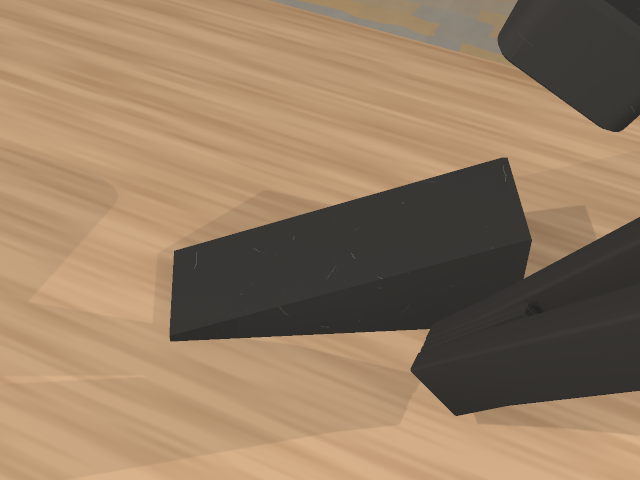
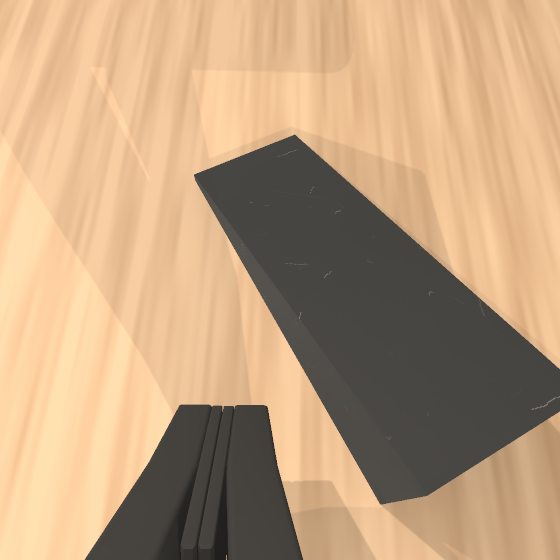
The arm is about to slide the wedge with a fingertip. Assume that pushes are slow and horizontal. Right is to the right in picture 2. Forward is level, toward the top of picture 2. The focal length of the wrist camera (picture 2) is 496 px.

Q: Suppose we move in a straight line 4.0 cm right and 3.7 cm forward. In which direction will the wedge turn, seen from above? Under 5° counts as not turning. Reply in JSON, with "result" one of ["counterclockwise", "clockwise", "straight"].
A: {"result": "straight"}

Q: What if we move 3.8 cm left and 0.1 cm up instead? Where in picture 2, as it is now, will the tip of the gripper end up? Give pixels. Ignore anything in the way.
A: [55, 444]
